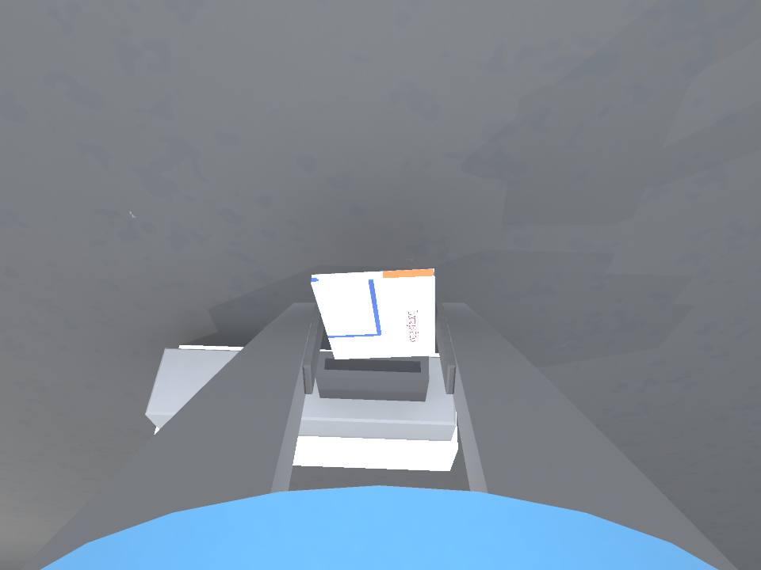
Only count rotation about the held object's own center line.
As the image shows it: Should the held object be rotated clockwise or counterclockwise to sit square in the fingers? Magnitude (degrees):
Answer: 0°
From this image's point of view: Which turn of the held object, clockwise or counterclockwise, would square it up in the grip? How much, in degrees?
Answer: 0°
